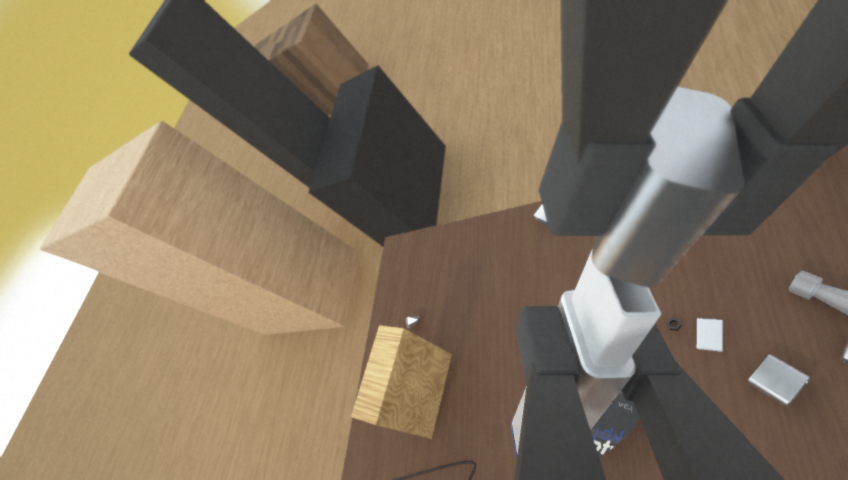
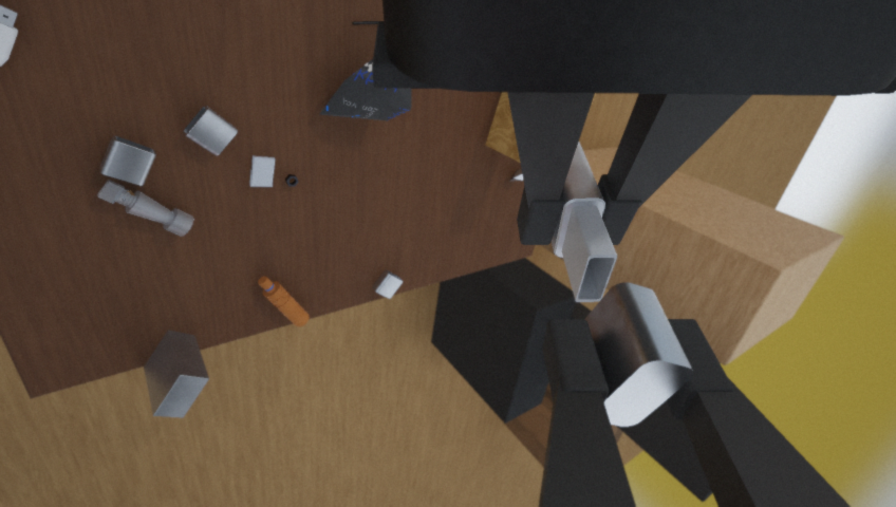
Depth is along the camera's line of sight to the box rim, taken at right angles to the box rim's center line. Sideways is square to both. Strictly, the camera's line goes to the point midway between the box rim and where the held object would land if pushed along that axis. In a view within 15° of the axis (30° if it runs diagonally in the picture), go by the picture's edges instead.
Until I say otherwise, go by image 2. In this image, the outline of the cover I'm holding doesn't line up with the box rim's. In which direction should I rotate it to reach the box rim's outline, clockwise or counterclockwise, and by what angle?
Counterclockwise, 21°.
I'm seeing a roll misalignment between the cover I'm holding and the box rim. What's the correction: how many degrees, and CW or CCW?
21° CCW
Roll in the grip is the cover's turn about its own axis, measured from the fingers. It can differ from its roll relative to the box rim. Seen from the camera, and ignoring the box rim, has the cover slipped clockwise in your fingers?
Yes
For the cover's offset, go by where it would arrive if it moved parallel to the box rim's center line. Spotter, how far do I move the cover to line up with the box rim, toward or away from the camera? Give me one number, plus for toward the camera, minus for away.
+3.7 mm
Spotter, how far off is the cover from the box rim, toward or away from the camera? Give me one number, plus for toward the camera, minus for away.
-3.7 mm
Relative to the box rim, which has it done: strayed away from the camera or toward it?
away
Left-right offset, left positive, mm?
-0.9 mm
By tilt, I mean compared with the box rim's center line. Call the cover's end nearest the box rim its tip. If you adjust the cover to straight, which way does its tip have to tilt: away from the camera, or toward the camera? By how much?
Toward the camera, 6 degrees
